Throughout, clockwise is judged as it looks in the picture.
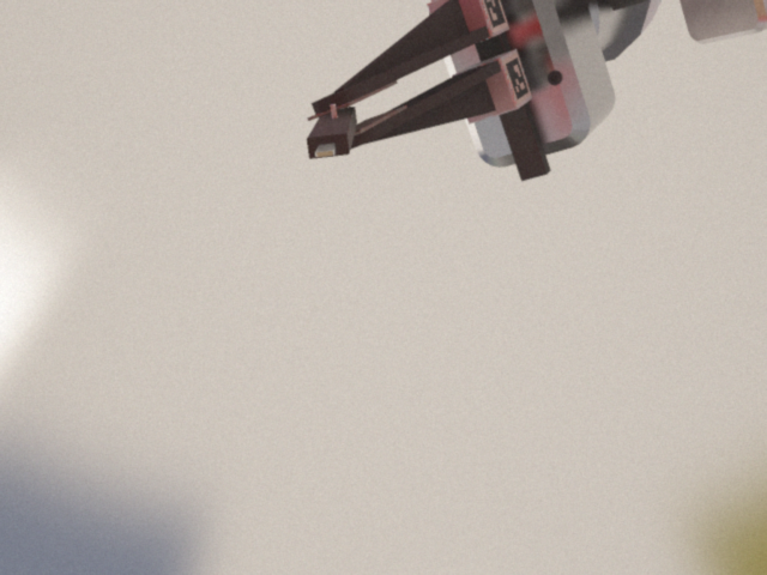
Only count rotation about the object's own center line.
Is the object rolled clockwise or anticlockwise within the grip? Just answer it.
Clockwise

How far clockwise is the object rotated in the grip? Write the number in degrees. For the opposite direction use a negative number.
14
